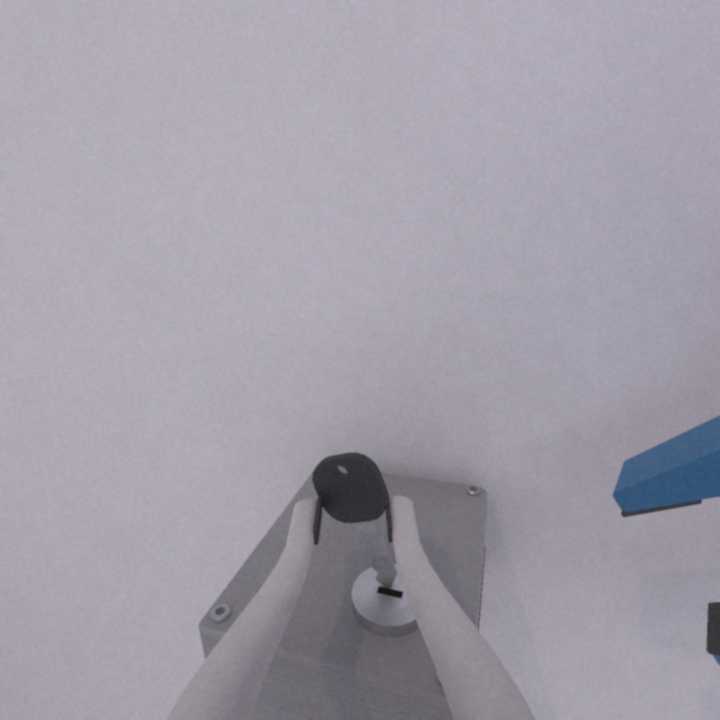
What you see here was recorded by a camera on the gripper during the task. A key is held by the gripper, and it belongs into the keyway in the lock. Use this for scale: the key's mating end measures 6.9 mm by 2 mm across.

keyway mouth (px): [390, 592]
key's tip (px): [389, 584]
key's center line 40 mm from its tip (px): [340, 465]
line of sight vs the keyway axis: 44 degrees
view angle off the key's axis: 53 degrees
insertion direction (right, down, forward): [0.04, 0.95, 0.32]
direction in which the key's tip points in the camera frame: [0.35, 0.92, 0.19]

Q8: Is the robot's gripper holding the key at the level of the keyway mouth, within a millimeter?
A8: yes
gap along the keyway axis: 0.5 mm
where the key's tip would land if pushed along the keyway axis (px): [389, 585]
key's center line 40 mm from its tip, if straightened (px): [386, 465]

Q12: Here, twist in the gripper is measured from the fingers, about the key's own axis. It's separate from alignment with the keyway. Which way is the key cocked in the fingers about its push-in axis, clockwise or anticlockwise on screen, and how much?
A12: clockwise, 21°

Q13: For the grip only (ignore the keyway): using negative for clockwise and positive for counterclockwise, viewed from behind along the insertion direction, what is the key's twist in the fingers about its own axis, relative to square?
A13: -21°

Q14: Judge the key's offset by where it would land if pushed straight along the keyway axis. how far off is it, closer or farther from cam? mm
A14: farther, 2.4 mm

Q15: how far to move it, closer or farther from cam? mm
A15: closer, 2.4 mm

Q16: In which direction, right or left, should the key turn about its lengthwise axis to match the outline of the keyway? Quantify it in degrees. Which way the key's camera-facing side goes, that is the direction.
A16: right, 1 degree

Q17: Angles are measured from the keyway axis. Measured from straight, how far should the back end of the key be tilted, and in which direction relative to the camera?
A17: 6°, toward the camera
